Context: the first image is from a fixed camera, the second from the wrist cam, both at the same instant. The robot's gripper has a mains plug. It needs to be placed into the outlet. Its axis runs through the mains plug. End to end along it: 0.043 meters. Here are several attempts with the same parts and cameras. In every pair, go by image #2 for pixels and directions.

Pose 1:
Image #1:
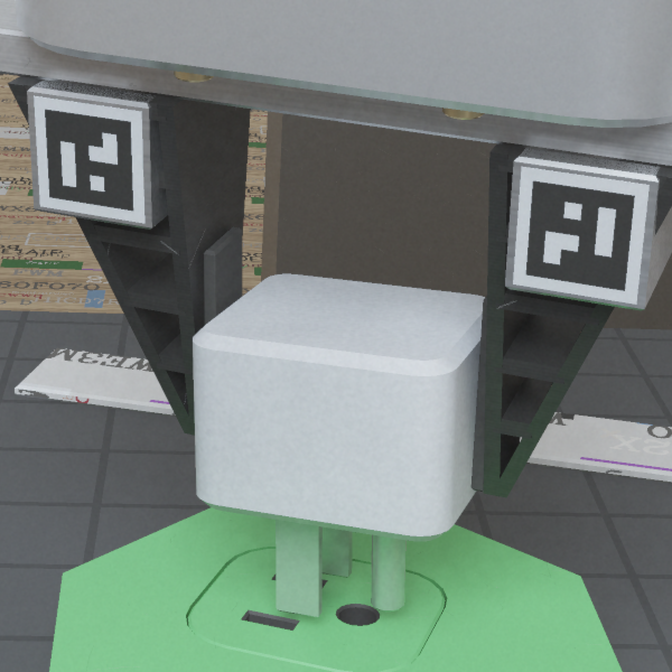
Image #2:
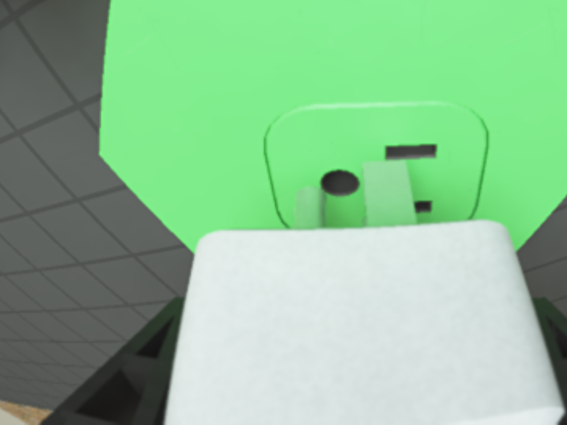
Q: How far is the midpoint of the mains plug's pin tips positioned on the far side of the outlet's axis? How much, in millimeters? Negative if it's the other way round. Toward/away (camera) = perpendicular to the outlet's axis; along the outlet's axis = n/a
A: 0
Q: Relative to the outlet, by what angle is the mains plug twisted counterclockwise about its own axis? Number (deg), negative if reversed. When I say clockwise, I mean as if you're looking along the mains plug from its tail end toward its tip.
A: -2
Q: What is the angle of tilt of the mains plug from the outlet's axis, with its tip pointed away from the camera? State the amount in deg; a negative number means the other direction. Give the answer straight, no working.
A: 0

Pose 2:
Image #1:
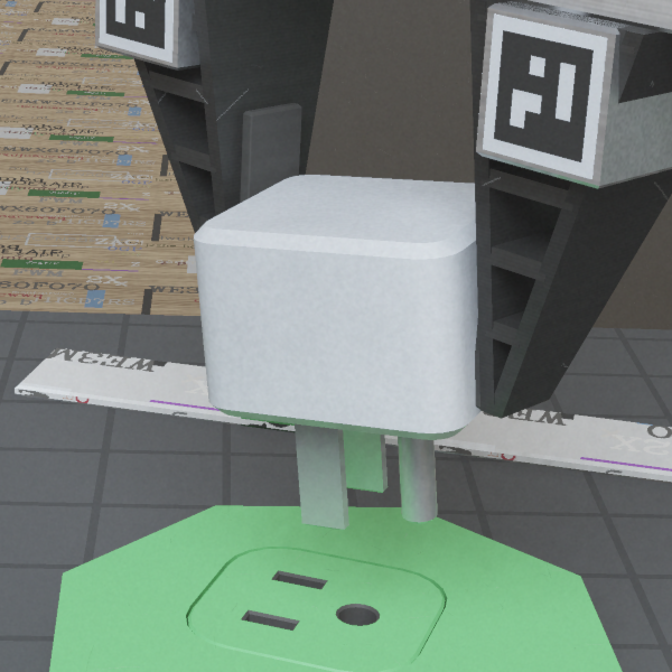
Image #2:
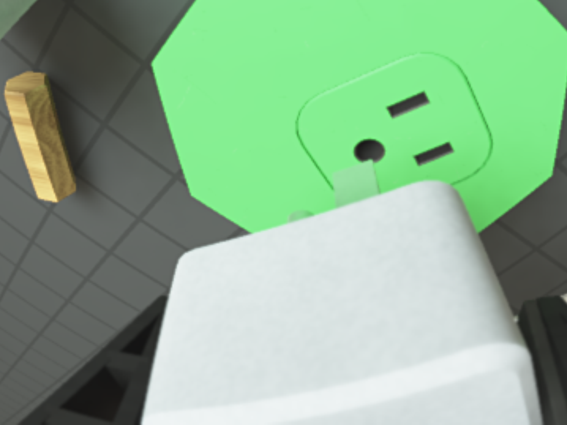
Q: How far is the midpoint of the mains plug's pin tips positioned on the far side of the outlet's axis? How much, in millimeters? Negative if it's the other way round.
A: -1
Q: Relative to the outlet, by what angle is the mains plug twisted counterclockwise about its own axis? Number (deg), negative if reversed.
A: -8
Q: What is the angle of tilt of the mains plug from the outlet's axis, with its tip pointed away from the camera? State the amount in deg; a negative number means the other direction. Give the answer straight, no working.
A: +3
